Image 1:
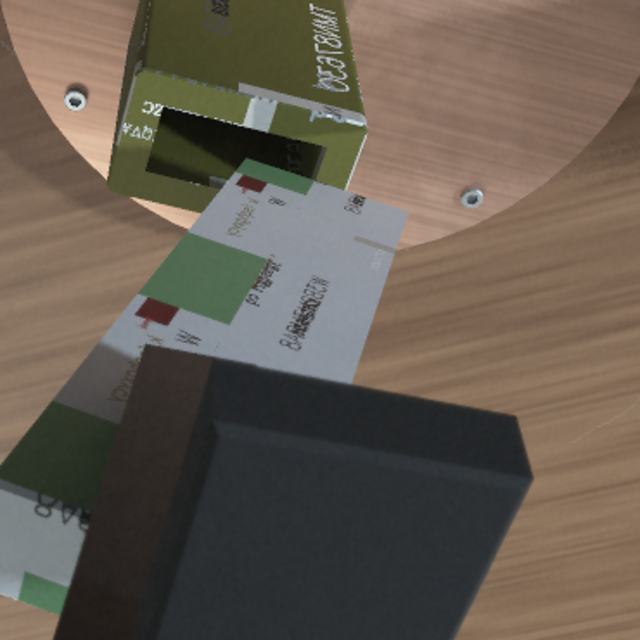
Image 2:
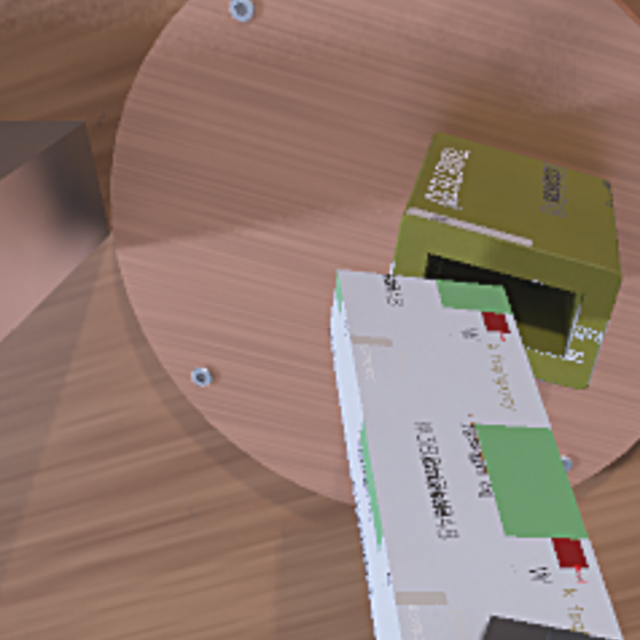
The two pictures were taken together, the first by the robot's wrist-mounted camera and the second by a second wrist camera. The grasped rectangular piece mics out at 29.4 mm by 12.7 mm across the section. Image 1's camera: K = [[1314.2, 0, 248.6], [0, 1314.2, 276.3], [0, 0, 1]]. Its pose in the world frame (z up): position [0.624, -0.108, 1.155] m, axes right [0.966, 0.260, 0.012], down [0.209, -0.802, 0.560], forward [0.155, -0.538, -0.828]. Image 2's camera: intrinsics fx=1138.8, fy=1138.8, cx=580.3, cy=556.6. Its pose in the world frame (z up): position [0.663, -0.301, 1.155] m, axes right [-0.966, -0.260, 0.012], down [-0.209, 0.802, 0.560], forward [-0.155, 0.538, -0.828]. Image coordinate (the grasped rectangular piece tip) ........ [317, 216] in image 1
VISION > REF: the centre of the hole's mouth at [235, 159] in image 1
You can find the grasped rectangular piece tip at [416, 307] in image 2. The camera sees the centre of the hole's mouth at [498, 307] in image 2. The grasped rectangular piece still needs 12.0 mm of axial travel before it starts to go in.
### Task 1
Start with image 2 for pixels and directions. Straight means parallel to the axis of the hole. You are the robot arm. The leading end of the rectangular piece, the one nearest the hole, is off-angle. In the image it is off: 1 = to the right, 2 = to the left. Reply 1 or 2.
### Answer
2
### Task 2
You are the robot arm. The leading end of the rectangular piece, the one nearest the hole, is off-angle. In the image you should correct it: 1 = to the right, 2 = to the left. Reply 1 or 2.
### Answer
1
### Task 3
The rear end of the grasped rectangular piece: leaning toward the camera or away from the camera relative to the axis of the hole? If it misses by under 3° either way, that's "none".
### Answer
Away
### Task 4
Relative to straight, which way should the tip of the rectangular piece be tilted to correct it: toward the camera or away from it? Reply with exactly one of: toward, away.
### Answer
away
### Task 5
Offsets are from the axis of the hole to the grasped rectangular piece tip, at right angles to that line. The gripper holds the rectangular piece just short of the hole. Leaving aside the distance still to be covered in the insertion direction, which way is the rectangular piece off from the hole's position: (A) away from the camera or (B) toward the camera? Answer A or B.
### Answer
B
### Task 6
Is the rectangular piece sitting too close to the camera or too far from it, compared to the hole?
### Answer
Too close
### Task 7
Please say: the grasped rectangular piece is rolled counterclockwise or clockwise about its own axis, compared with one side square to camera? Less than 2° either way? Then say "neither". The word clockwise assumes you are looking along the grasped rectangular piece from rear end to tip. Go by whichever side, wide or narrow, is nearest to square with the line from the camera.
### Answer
Clockwise
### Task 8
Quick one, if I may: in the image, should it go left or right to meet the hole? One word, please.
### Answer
right
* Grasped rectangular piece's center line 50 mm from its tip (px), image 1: [257, 327]
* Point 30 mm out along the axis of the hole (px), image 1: [236, 250]
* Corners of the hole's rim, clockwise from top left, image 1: [163, 106], [327, 147], [305, 209], [145, 171]
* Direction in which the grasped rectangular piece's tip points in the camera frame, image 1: [0.21, -0.35, 0.91]
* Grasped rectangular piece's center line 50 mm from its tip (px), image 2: [462, 495]
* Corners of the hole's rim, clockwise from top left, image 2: [428, 252], [584, 294], [565, 358], [414, 319]
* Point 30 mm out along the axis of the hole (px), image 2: [490, 374]
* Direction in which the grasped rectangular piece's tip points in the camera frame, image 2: [-0.23, -0.71, 0.66]
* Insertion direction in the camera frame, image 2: [-0.01, -0.56, 0.83]
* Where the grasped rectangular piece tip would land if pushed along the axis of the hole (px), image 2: [423, 282]
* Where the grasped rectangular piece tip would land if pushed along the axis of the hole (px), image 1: [313, 182]
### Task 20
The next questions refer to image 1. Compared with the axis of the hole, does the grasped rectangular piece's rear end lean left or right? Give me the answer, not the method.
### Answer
Left
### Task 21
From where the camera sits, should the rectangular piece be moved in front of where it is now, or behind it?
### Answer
in front
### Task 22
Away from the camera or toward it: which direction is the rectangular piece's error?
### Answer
Away from the camera.
